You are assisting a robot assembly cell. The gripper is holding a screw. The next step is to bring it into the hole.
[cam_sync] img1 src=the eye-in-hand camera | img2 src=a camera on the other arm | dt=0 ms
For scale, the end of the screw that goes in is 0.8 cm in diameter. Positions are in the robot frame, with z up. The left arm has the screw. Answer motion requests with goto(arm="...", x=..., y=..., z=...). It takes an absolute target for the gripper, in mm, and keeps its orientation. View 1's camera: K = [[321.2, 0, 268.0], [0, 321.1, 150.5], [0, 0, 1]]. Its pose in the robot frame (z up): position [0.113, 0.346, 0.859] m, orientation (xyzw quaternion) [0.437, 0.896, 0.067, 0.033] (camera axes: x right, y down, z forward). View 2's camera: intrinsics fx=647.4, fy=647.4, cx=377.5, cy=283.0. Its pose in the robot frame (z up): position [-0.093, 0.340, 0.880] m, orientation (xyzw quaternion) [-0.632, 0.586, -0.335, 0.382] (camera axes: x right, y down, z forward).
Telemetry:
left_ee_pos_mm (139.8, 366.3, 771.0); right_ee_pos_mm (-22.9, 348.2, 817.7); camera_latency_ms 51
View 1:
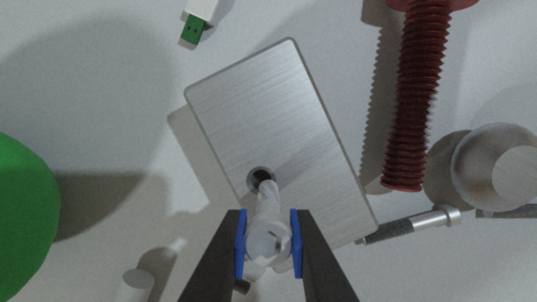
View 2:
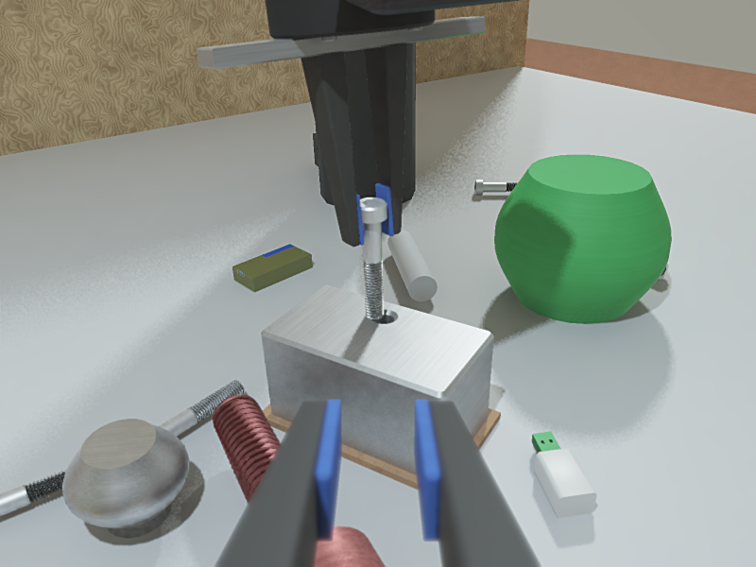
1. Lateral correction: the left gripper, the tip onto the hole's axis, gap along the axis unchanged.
goto(arm="left", x=139.0, y=362.0, z=771.0)

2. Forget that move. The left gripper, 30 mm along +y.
goto(arm="left", x=139.8, y=396.3, z=771.0)
